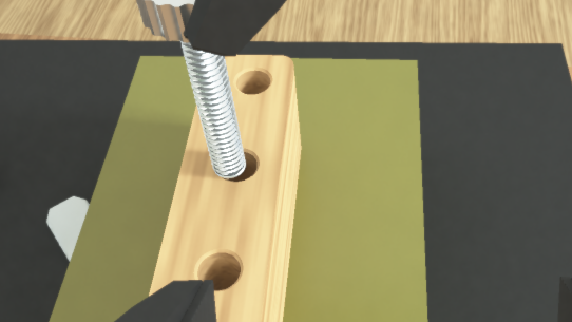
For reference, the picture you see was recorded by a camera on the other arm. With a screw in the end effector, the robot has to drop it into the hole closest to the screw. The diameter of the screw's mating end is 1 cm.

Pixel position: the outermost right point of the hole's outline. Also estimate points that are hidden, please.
[256, 160]
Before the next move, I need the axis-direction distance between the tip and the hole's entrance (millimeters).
0.2
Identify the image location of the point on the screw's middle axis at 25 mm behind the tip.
[216, 108]
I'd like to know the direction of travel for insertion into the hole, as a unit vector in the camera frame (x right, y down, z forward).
[0.04, 0.63, 0.78]
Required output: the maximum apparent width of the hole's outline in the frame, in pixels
39
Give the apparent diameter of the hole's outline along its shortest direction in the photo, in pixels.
29
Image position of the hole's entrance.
[237, 164]
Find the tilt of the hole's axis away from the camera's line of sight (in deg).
40
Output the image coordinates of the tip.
[229, 166]
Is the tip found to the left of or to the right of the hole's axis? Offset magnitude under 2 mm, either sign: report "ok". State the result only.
left
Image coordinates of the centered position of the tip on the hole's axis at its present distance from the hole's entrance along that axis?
[237, 164]
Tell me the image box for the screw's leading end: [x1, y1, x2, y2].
[213, 154, 245, 179]
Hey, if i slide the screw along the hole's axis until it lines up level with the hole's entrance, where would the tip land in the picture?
[229, 167]
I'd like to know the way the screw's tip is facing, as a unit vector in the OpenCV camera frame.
[0.04, 0.63, 0.78]
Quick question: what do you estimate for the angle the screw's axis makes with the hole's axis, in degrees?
0
